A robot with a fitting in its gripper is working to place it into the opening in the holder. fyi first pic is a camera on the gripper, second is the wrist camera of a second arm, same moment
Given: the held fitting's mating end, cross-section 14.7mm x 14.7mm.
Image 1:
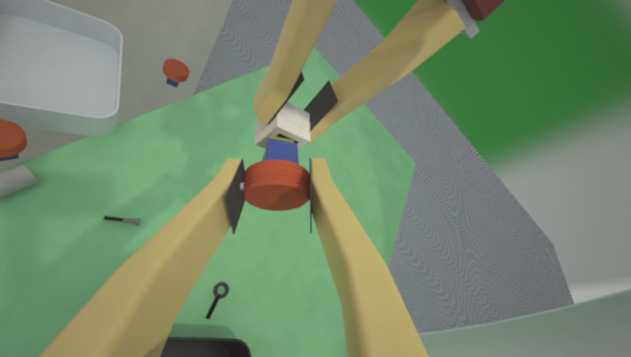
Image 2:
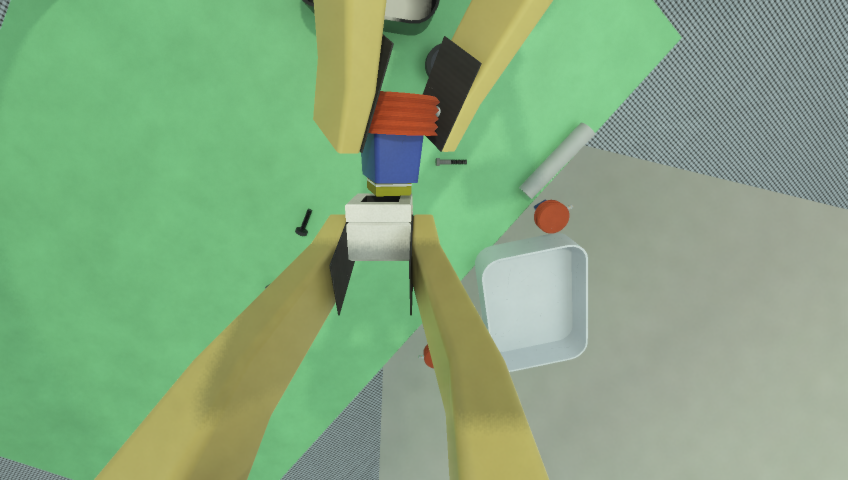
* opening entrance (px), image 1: [282, 143]
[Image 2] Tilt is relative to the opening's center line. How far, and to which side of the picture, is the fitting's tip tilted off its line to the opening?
3° to the left
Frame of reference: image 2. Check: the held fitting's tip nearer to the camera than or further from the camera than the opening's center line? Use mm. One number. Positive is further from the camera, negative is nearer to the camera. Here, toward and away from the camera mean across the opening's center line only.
-1.9
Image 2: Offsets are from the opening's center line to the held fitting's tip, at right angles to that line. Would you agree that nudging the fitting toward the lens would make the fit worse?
Yes
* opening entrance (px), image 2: [381, 198]
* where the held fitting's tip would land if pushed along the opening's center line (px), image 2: [388, 199]
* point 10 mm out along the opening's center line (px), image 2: [380, 174]
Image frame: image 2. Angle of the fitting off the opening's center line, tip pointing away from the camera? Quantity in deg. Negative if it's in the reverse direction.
2
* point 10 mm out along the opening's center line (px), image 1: [282, 156]
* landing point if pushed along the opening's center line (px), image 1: [279, 140]
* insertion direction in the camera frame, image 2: [0.00, 0.95, 0.30]
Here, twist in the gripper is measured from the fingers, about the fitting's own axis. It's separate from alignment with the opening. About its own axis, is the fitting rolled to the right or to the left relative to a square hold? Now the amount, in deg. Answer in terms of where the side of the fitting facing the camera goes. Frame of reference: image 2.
18° left
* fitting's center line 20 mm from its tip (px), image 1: [278, 171]
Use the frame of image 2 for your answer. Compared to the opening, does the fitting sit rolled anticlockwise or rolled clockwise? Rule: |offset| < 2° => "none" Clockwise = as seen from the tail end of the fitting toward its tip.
anticlockwise
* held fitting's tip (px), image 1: [279, 144]
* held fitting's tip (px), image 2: [388, 192]
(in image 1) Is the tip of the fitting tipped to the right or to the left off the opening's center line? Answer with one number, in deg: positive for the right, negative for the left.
2
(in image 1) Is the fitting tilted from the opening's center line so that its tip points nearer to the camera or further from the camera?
further
